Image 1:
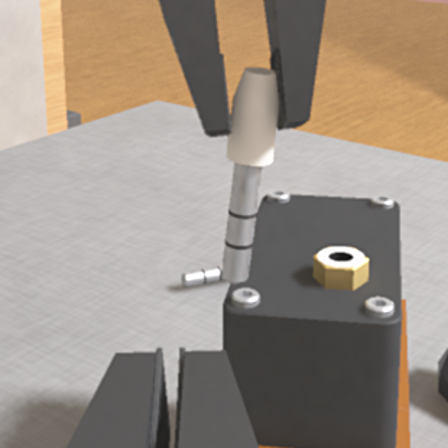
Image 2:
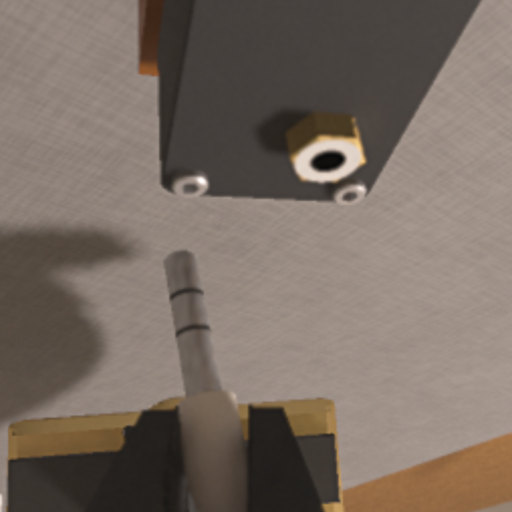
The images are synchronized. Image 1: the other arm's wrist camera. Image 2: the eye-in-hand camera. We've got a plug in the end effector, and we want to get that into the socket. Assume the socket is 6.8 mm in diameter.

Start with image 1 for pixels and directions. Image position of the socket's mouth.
[341, 256]

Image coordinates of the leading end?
[234, 279]

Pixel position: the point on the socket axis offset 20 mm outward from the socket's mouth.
[343, 183]

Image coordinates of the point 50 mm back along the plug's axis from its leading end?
[259, 71]

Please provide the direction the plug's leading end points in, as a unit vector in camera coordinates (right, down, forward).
[-0.12, 0.96, 0.25]

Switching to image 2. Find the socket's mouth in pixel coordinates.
[328, 161]

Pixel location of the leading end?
[179, 255]

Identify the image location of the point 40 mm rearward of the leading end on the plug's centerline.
[216, 460]

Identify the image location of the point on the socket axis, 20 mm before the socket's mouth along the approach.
[346, 257]

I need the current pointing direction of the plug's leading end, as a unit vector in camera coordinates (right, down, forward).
[-0.23, -0.81, 0.54]

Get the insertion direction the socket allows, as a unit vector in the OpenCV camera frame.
[-0.11, -0.82, 0.56]

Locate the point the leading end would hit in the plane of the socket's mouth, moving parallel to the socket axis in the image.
[178, 234]

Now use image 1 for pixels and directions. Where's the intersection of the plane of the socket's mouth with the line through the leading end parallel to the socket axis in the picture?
[234, 298]

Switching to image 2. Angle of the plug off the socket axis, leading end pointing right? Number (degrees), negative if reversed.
-7

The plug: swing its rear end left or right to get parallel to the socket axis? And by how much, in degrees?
Left, 7°

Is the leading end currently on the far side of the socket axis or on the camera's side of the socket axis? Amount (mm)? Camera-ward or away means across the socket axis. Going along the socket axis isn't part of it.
Far side, 19.0 mm

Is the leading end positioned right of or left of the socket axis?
Left

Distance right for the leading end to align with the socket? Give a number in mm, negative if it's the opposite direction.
29.6
